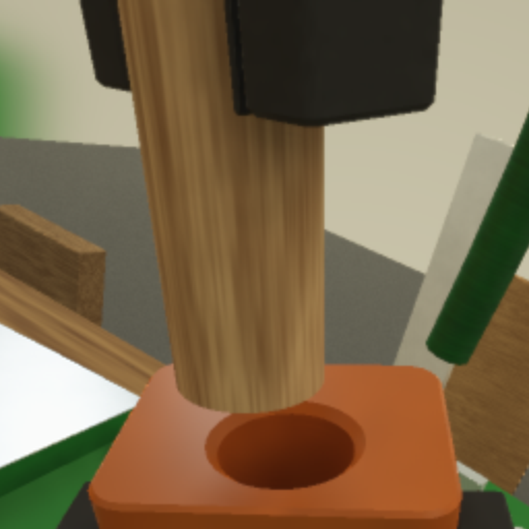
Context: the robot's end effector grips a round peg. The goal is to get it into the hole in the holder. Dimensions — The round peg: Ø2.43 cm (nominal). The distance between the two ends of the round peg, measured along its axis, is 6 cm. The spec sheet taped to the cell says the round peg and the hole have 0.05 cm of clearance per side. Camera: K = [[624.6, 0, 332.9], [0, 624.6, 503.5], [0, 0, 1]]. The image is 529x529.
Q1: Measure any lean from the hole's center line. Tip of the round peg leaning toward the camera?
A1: Yes
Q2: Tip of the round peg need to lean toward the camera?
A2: No
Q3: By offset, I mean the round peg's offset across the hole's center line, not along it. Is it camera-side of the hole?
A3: Yes.
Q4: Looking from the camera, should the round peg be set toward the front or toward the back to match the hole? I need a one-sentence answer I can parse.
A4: It should be set toward the back.
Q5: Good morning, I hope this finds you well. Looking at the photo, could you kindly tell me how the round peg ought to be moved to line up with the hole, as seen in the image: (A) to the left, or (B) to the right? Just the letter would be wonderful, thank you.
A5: B
